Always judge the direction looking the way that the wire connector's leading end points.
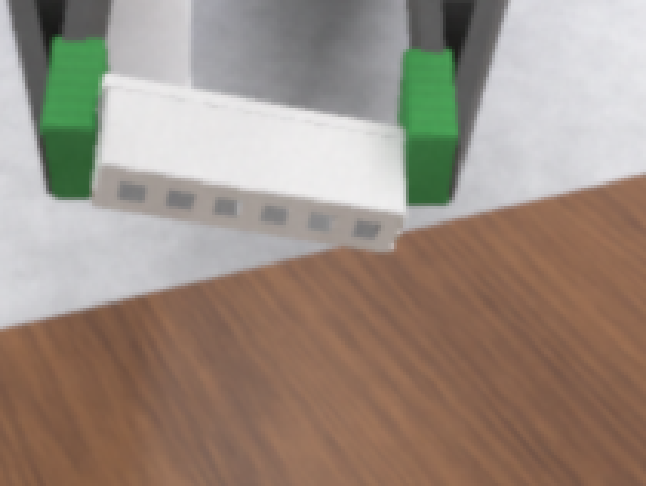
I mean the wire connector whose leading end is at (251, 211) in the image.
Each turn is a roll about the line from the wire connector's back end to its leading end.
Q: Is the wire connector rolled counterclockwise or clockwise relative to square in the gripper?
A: Counterclockwise
